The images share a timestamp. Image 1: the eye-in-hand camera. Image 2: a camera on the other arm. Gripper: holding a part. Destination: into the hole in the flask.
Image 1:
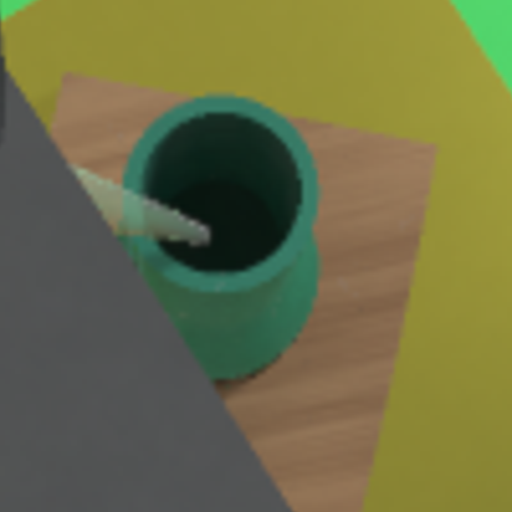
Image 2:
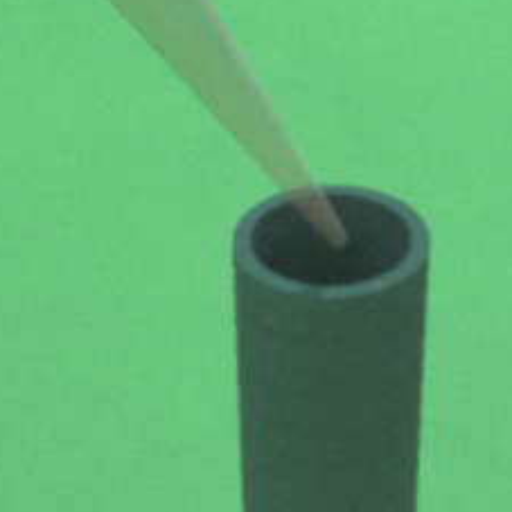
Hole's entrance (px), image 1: (220, 192)
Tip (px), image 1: (203, 235)
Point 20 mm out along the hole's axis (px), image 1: (223, 156)
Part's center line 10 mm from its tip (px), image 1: (148, 219)
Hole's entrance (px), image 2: (330, 238)
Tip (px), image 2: (339, 241)
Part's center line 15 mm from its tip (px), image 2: (263, 137)
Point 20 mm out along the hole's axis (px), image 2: (331, 48)
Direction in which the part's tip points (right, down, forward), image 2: [0.52, 0.53, 0.68]
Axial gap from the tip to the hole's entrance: 0.28 cm
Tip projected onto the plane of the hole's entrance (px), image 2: (339, 266)
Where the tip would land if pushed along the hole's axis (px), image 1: (203, 238)
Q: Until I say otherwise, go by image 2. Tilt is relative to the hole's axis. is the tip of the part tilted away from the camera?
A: yes
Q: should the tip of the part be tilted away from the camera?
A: no
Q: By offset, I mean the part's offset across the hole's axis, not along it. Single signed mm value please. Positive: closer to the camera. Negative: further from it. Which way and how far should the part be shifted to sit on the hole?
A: -4.5
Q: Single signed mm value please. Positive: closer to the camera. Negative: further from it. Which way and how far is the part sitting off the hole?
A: 4.5
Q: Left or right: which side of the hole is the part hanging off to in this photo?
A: right
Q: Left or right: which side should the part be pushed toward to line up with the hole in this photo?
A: left
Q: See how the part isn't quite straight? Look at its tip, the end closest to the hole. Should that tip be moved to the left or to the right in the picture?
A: Left
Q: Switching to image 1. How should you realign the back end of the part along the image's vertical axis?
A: Tilt it down
